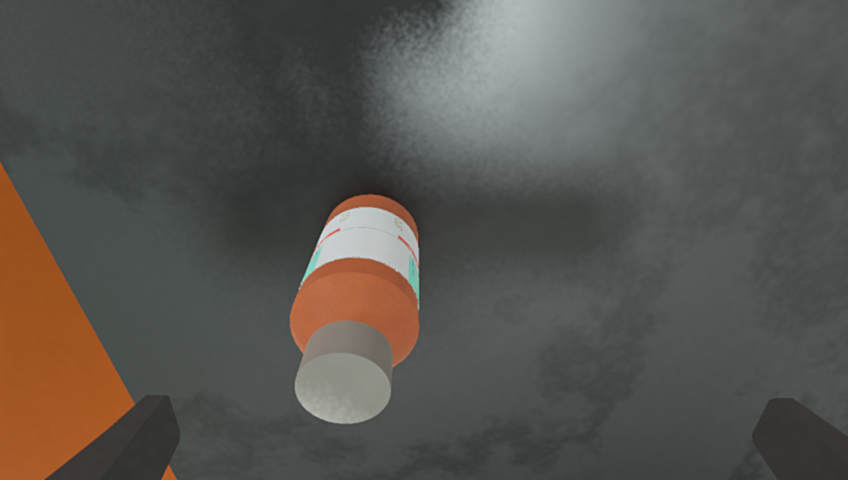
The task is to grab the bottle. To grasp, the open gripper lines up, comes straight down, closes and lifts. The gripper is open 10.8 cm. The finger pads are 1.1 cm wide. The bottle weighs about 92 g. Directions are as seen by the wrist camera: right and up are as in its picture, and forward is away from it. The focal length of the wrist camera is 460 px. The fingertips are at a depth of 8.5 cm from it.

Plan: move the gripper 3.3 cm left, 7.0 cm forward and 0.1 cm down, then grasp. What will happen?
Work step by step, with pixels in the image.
Open fingertips: [190, 337] and [513, 340]
Their height above the table: 7.5 cm
Way in: clear.
The fingers overlap it by 2.2 cm from their tips.
Width at the pads: 3.5 cm
Once gripped, the pads press on it about 35° from head-on.
Weight: about 92 g
Center of mass: [362, 286], 0.1 cm horizontally from the middle of where it's gripped
The pads can hold that.
Answer: It's held firmly, and lifts cleanly.

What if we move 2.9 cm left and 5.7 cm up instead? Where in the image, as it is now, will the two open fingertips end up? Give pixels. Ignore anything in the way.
[16, 99] and [606, 111]

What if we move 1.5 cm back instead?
[119, 453] and [832, 454]

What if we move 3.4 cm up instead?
[174, 227] and [756, 236]

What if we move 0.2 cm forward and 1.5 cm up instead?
[181, 327] and [751, 333]

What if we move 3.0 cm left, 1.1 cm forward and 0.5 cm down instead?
[58, 418] and [581, 420]

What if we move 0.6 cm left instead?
[144, 414] and [730, 417]

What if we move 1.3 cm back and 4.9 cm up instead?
[128, 124] and [821, 138]
